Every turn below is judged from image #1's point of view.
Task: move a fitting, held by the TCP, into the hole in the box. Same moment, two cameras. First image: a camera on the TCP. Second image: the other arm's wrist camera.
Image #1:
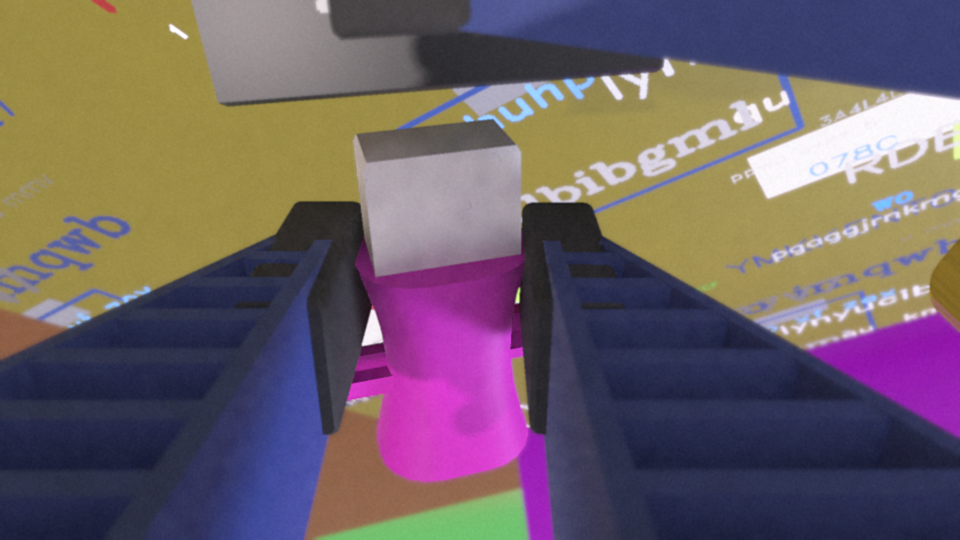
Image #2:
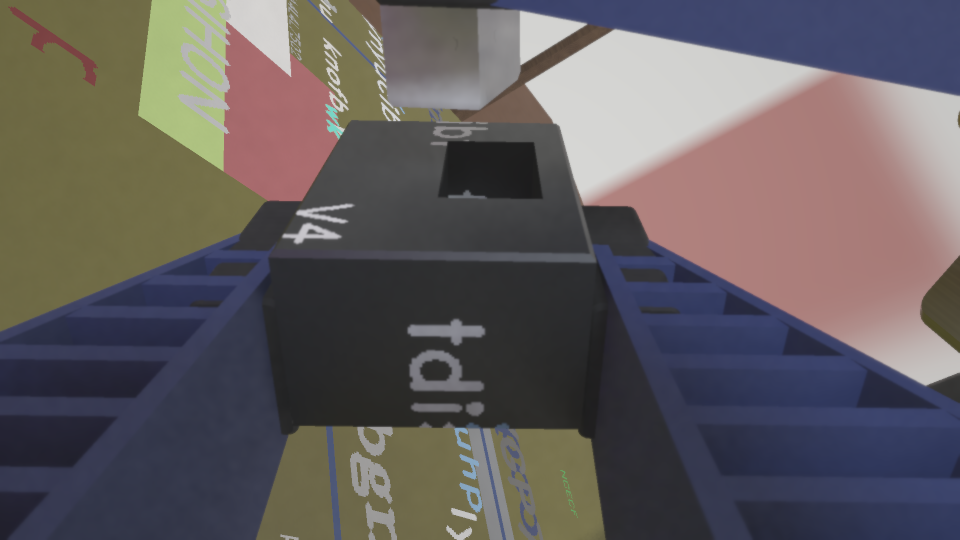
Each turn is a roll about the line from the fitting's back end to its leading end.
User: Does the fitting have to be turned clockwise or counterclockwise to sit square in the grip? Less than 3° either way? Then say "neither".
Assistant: Clockwise
